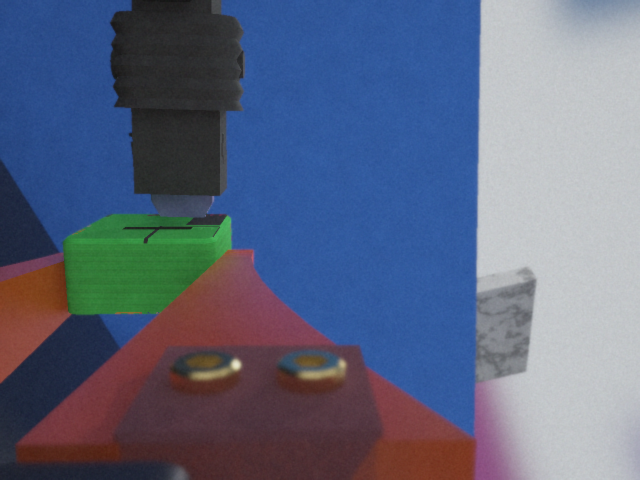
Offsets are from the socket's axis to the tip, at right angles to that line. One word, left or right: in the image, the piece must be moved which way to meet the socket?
left

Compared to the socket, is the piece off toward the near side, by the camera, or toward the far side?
Toward the far side, 9.9 mm.

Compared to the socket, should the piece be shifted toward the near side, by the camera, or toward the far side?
Toward the near side, 9.9 mm.
